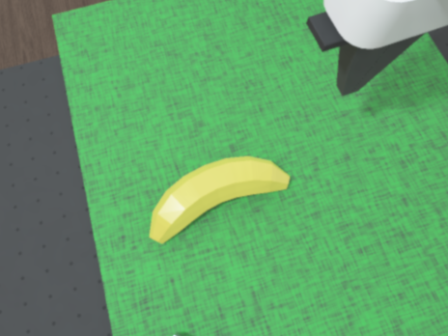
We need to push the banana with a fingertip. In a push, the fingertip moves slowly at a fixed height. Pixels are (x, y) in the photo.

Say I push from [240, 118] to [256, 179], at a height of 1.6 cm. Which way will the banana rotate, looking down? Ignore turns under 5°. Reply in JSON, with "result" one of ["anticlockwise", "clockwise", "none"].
{"result": "clockwise"}
